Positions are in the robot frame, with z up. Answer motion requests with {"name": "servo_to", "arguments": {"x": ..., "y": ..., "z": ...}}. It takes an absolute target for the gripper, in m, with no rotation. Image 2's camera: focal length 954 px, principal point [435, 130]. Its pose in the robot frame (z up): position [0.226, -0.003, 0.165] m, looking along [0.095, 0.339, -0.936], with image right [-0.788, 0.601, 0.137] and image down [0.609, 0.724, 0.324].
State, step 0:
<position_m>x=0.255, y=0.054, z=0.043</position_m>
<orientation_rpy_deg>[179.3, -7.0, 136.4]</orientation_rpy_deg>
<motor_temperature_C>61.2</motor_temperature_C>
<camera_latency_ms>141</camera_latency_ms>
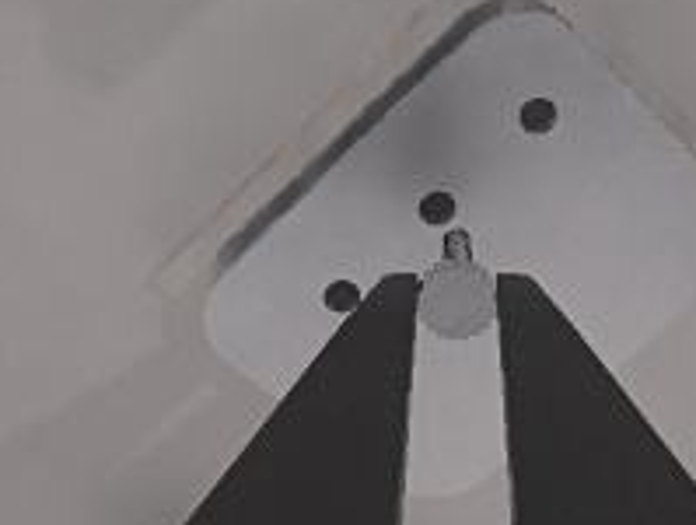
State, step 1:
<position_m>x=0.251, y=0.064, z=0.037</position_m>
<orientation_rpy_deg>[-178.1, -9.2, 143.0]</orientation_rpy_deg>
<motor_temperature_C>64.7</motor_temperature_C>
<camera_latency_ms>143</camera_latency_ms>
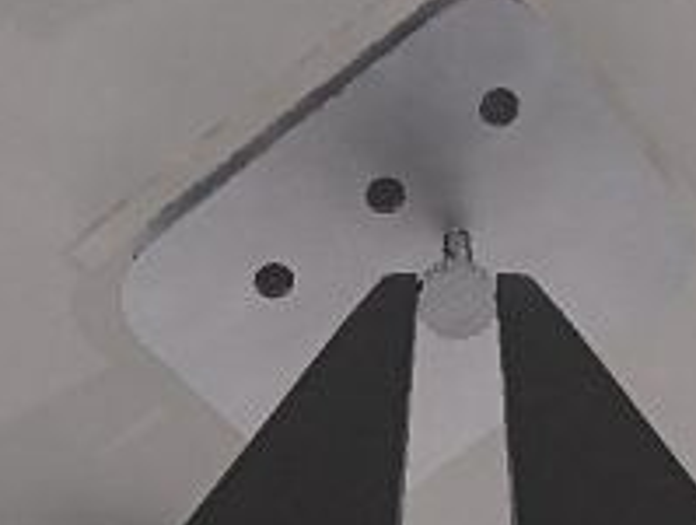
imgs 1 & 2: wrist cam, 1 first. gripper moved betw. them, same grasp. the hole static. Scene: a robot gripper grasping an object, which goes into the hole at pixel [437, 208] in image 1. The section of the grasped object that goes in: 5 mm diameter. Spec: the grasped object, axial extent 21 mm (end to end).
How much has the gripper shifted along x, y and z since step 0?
x=-0.004, y=0.010, z=-0.006

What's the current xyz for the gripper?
x=0.251, y=0.064, z=0.037

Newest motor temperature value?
64.7 C
